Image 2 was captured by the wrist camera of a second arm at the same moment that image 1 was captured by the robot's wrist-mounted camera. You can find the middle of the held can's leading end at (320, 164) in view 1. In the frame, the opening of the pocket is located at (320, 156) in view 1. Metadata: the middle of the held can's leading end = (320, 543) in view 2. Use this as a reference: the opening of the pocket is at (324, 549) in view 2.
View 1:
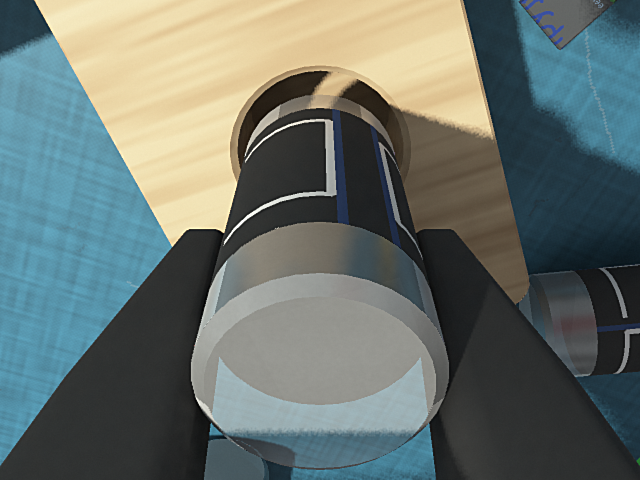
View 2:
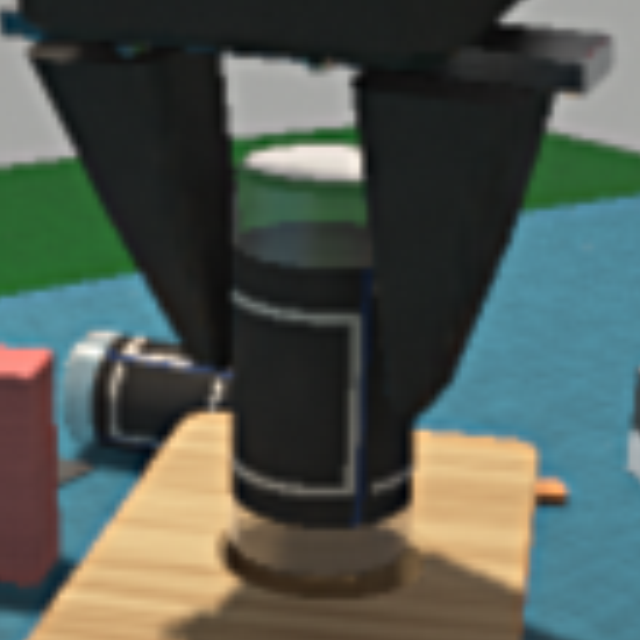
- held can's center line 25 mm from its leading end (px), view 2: (324, 421)
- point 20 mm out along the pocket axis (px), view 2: (327, 452)
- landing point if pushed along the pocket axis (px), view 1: (320, 161)
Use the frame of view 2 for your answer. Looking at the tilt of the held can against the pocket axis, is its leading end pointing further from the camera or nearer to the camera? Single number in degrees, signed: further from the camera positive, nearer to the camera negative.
0
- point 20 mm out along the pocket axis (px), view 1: (320, 193)
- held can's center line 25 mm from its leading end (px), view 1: (320, 215)
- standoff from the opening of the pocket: 1.7 mm
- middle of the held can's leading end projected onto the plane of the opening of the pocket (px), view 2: (320, 551)
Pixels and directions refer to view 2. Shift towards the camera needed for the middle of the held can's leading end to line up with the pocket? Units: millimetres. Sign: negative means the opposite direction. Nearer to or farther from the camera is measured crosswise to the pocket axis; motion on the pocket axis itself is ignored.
-1.1
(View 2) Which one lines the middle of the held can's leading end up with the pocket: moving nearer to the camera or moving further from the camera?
further
